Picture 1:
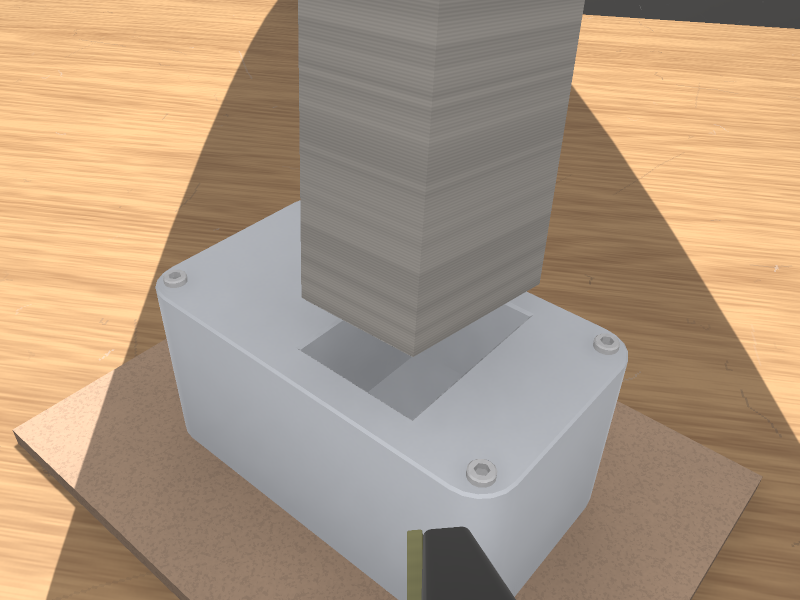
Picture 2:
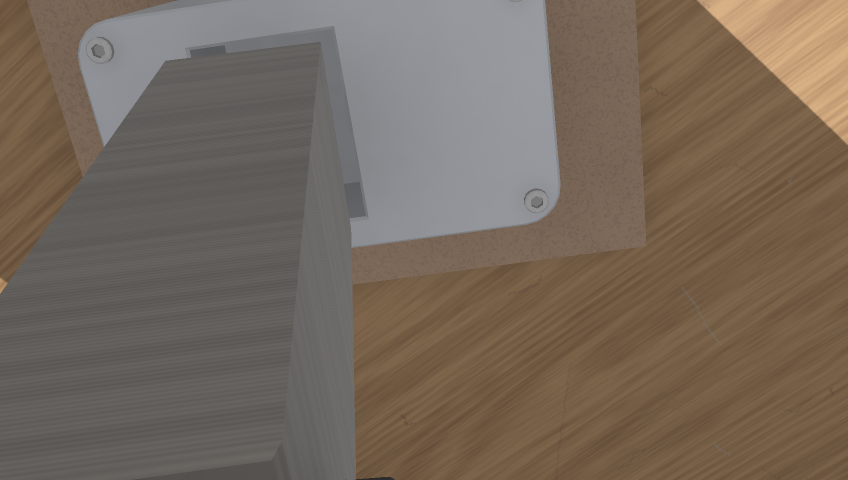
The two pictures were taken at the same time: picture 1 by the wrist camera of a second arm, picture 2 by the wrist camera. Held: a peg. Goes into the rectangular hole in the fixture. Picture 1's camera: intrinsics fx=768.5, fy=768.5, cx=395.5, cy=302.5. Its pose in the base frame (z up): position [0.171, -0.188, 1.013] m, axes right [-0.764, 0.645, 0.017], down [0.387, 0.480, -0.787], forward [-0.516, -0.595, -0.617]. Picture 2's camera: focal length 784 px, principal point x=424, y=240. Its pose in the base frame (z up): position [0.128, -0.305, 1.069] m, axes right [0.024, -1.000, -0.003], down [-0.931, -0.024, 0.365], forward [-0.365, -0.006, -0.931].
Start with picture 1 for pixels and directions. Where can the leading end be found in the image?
x=424, y=294
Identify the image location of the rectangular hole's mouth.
x=418, y=330
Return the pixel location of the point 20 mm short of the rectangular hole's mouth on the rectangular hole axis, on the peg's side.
x=422, y=249
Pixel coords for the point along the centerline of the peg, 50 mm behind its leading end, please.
x=444, y=26
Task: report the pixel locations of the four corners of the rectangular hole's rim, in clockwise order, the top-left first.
x=300, y=347, x=423, y=262, x=530, y=314, x=411, y=417
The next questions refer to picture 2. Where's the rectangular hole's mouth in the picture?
x=280, y=137
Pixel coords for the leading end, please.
x=264, y=148
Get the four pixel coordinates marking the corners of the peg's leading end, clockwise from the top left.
x=171, y=63, x=317, y=45, x=346, y=224, x=217, y=241
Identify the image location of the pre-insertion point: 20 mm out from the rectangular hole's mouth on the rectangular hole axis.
x=261, y=163
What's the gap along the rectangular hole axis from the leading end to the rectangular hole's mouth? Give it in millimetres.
10.3 mm
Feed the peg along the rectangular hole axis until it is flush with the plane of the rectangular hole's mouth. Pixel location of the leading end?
x=274, y=136
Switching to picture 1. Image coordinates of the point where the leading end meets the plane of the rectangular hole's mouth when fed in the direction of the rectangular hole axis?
x=422, y=334
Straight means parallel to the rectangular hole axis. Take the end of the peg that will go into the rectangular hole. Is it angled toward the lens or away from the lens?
Toward the lens
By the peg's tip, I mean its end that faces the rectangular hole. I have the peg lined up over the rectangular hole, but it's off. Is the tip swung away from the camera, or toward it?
Toward the camera.
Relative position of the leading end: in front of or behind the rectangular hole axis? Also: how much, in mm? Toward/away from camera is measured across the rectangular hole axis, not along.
in front, 1.1 mm
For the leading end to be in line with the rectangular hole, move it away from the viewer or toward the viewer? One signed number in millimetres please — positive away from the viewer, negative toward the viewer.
1.1
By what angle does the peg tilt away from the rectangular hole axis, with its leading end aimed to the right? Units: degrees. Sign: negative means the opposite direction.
-1
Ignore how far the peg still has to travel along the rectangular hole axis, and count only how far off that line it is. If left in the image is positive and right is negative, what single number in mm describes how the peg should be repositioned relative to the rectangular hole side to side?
+0.7 mm
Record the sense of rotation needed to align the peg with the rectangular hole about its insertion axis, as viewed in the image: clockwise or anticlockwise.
anticlockwise
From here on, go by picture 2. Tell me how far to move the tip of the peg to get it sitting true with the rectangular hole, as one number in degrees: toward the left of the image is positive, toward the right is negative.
-5°
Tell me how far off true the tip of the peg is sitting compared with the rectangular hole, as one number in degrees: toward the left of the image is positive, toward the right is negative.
5°
